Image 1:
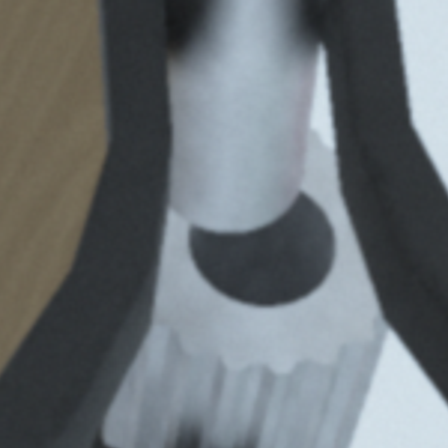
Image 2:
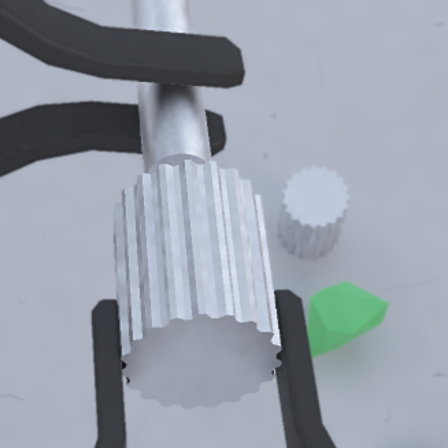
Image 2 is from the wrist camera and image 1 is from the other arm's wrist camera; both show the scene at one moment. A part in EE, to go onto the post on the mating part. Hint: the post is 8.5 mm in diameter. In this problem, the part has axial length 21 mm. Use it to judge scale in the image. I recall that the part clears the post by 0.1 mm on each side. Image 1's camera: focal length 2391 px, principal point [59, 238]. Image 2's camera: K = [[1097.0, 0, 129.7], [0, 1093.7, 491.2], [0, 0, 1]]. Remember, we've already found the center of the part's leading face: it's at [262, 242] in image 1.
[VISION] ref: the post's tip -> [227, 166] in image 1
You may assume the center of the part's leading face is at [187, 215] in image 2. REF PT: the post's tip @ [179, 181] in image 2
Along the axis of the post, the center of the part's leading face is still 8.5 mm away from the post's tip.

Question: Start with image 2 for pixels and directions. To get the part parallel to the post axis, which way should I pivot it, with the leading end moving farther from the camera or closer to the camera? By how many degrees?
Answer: 3.0° farther
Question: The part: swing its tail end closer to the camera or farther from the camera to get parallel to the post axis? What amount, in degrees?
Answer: 3.0° closer
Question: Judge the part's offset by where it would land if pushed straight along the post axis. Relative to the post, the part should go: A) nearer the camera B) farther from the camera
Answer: B
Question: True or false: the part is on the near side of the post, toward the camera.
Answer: True
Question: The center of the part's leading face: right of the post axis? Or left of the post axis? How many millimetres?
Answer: 0.5 mm right
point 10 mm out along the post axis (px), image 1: [220, 254]
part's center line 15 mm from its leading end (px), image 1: [236, 358]
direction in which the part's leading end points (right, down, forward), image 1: [0.04, -0.50, -0.86]
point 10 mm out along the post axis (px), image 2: [185, 239]
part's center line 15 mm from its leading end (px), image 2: [196, 317]
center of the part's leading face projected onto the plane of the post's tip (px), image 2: [181, 165]
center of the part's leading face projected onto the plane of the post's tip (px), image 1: [270, 166]
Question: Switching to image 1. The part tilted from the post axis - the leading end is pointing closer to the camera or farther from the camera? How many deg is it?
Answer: 0.5° farther
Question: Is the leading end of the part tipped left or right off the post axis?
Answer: right
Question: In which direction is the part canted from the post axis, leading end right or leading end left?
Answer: right
